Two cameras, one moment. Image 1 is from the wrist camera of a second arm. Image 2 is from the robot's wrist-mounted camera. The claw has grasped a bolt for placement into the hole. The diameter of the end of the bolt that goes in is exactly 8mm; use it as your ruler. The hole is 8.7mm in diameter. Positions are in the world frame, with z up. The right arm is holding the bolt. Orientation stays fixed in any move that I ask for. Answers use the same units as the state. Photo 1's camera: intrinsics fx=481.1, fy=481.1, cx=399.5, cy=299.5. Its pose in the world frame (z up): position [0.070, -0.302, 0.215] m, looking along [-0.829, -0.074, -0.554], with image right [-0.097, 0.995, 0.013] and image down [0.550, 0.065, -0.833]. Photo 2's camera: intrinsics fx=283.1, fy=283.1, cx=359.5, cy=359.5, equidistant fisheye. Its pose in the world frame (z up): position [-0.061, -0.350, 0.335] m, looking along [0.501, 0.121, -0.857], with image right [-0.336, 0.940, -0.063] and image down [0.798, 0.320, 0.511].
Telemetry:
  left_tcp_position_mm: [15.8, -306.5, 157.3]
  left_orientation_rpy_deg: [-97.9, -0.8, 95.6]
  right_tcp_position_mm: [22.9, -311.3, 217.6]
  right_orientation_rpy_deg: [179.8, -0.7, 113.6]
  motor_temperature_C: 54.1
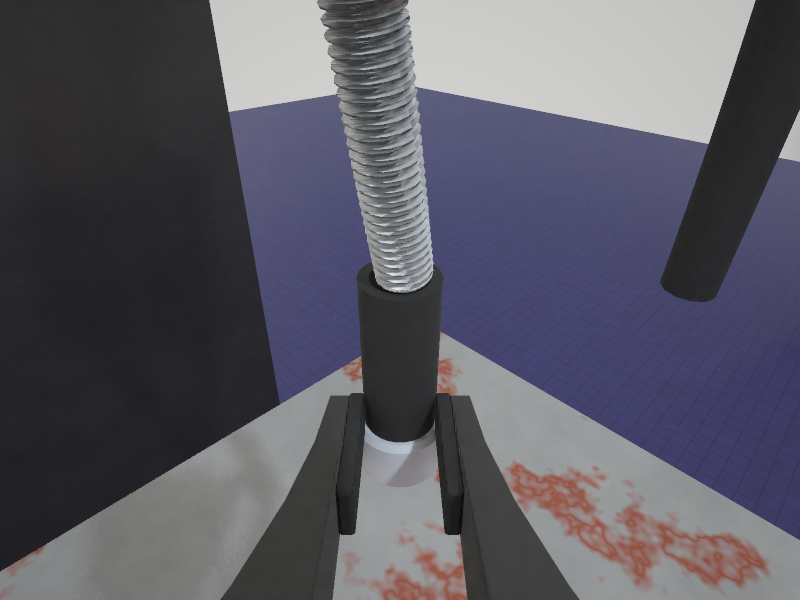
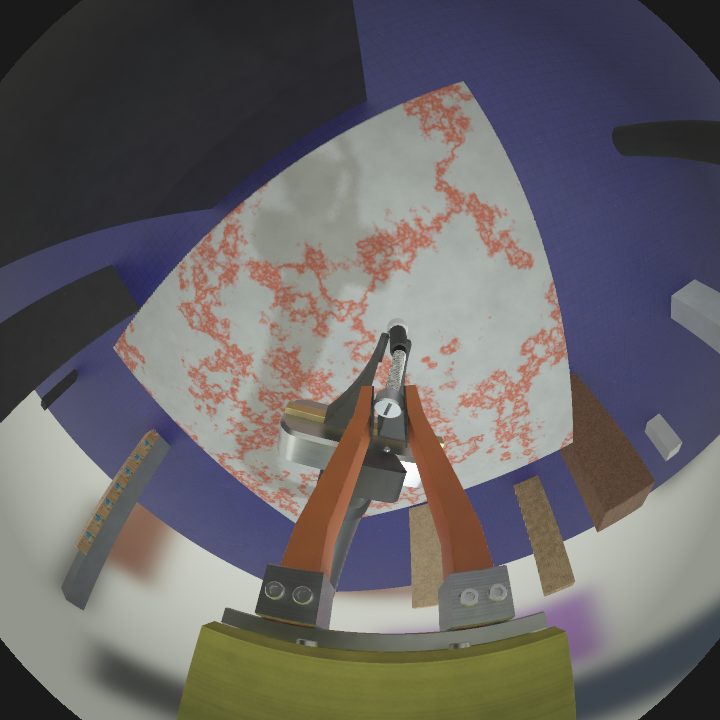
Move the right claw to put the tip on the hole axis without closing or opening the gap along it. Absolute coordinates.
[21.5, -312.1, 217.6]
